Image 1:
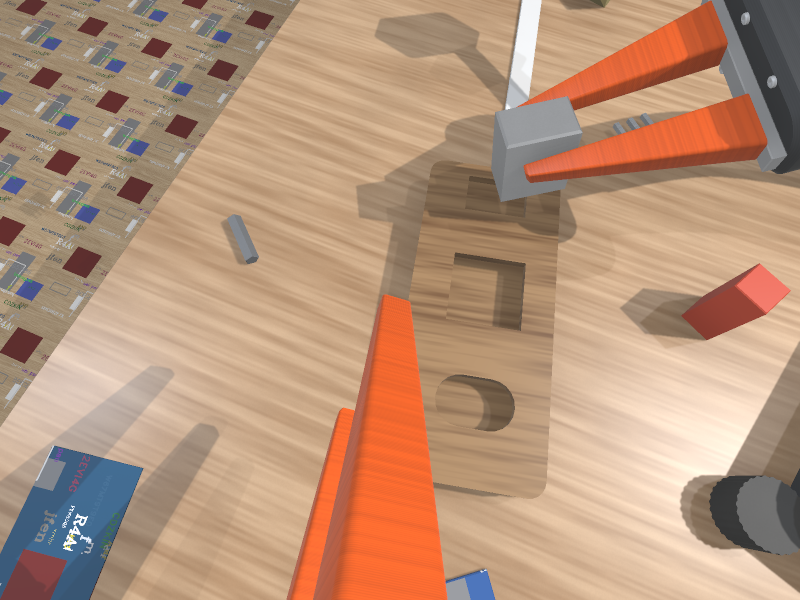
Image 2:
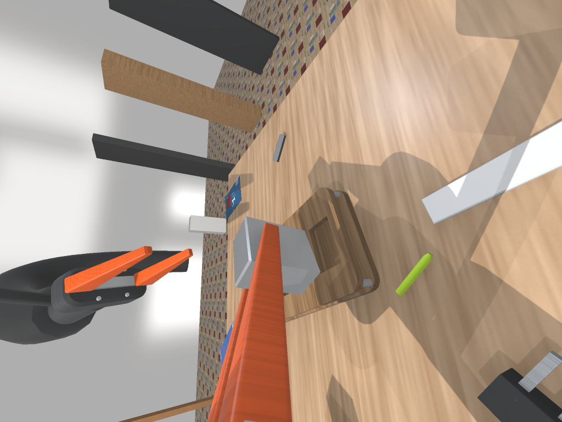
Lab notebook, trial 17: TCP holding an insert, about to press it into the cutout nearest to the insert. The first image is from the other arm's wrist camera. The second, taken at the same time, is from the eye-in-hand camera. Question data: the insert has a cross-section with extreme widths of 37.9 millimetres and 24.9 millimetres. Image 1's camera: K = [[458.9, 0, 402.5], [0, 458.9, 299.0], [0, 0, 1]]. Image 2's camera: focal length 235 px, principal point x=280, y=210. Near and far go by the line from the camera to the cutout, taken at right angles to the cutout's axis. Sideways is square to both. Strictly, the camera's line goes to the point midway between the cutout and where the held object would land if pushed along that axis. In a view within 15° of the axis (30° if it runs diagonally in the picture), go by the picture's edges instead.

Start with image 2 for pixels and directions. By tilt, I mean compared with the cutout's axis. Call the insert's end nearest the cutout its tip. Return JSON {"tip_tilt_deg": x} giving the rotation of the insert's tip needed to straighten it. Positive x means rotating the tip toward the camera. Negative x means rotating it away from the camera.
{"tip_tilt_deg": -4}
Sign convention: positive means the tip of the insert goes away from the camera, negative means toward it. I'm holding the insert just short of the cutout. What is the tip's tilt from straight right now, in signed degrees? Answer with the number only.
-4
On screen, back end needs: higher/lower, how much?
Lower, 8°
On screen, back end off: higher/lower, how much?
Higher, 8°
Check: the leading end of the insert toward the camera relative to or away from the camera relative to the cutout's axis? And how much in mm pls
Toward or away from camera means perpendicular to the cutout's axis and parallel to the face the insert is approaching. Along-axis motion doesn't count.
Toward, 5.1 mm
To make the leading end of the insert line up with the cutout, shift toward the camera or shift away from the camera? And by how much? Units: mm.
Away, 5.1 mm
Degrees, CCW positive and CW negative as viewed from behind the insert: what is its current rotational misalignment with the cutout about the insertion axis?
18°
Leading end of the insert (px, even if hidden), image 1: x=526, y=179
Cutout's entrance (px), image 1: x=496, y=196
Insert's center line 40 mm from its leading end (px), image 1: x=535, y=132
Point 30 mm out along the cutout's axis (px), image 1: x=507, y=167
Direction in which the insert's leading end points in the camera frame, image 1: [0.13, 0.38, 0.92]
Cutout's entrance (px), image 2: x=323, y=244
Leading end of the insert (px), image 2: x=304, y=261
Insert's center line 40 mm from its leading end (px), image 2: x=252, y=252
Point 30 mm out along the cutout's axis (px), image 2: x=291, y=243
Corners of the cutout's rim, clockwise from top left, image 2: x=308, y=230, x=326, y=215, x=341, y=262, x=319, y=274
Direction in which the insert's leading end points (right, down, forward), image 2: [0.88, 0.24, 0.41]
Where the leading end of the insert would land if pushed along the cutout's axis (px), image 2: x=327, y=261
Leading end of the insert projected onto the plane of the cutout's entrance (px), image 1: x=517, y=200
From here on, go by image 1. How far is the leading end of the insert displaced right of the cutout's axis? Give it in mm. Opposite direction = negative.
13.4
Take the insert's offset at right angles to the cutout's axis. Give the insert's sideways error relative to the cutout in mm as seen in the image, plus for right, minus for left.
+13.4 mm
